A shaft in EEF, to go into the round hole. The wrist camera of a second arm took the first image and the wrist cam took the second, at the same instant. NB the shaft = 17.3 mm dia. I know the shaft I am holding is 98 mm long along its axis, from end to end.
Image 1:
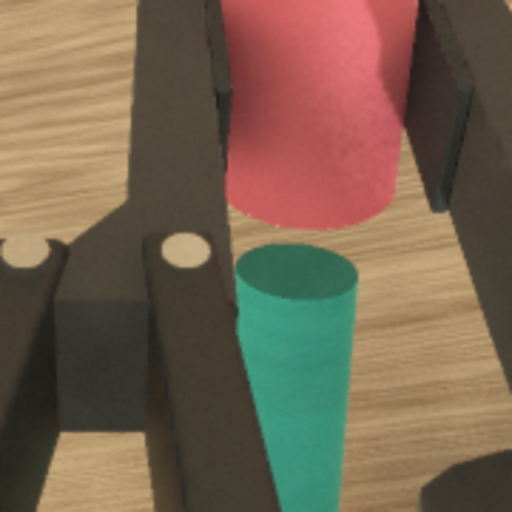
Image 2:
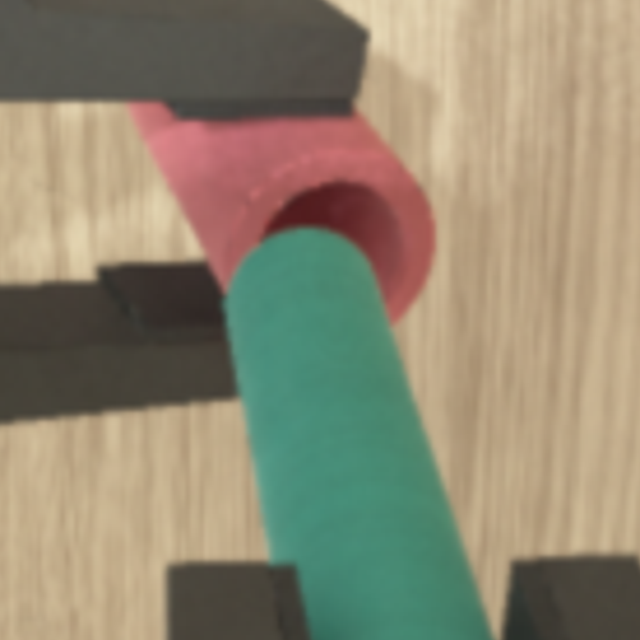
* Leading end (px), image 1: (296, 270)
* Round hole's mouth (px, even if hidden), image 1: (302, 179)
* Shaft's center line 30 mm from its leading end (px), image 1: (284, 451)
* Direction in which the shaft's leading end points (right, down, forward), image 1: [0.01, -0.95, -0.30]
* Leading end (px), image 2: (301, 301)
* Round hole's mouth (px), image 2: (331, 256)
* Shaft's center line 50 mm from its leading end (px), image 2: (359, 531)
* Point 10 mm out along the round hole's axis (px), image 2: (355, 291)
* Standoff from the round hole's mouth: 11.0 mm
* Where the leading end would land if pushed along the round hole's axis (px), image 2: (277, 262)
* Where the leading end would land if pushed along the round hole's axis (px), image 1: (301, 205)
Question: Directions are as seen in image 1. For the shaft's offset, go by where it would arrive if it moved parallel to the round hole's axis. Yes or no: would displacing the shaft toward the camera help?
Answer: No
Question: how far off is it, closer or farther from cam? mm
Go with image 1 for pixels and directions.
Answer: closer, 6.6 mm
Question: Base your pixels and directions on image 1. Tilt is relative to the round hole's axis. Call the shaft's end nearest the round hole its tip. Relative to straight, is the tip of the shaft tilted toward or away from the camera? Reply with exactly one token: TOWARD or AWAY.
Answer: AWAY
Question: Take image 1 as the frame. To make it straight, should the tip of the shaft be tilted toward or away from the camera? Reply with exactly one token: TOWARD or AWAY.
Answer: TOWARD
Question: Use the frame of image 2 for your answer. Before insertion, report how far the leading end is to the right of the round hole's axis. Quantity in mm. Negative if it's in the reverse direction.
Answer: -6.6
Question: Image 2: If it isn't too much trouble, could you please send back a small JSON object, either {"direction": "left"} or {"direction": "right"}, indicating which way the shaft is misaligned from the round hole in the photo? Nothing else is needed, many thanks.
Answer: {"direction": "left"}
